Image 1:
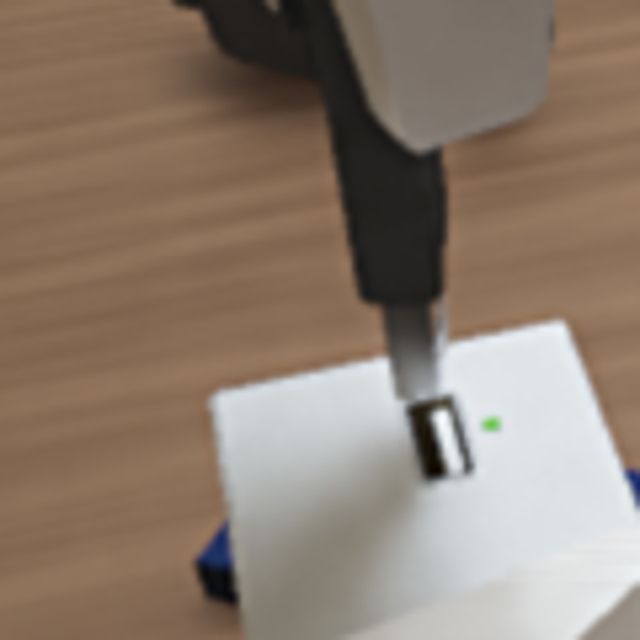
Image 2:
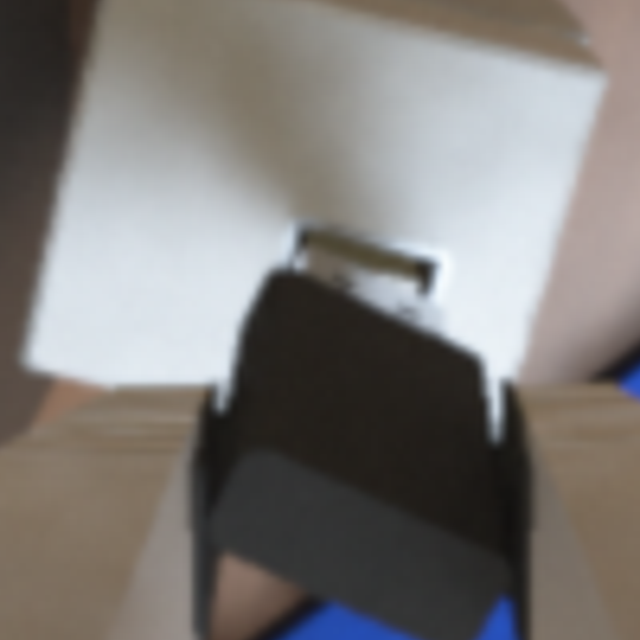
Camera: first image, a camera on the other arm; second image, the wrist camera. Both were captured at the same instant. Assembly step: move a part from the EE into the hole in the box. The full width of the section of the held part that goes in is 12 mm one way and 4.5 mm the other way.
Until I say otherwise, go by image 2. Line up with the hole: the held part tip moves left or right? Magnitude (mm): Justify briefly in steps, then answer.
Tip at (362, 298), hole at (363, 269)
Gap along the axis ≈ 9.6 mm
Pushed straight in, it lands at (362, 269)
Its miss has a component of 0.4 px left
Scale that way ≈ 12.08 px/mm
Offset = 0.4 / 12.08 = 0.0 mm
=> 0.0 mm

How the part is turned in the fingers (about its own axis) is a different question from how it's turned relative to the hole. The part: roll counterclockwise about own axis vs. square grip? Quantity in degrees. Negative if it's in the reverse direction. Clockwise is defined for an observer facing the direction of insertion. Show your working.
Across its tip, its midline runs from (293, 266) to (431, 330)
Square in the fingers, that would run from (286, 299) to (439, 298)
So it's rolled about 26° clockwise
=> -26

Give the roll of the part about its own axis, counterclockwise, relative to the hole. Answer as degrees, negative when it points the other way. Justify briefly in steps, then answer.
Across its tip, its midline runs from (293, 266) to (431, 330)
Matched to the hole, that would run from (288, 280) to (436, 316)
So it's rolled about 12° clockwise
=> -12

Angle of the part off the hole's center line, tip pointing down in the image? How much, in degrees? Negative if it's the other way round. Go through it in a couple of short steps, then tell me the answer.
Tip at (362, 298)
30 mm back along its center line: (360, 437)
If it were straight, that would be at (363, 416)
The difference has a component of 21.4 px down in the image
At about 14.59 px/mm, that's 21.4 / 14.59 = 1.5 mm
Its back end leans asin(1.5 / 30) = 3° that way, so its tip points up in the image
=> -3

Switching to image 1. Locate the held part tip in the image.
(422, 360)

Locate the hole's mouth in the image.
(438, 437)

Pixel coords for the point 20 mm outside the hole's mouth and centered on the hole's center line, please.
(401, 267)

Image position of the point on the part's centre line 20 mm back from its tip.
(393, 172)

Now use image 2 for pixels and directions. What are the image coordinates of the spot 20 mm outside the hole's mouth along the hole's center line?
(363, 334)

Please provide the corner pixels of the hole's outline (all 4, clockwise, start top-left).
(298, 224), (442, 259), (427, 314), (284, 278)

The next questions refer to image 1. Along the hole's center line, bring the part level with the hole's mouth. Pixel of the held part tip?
(439, 437)

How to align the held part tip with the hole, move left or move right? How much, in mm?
0.0 mm
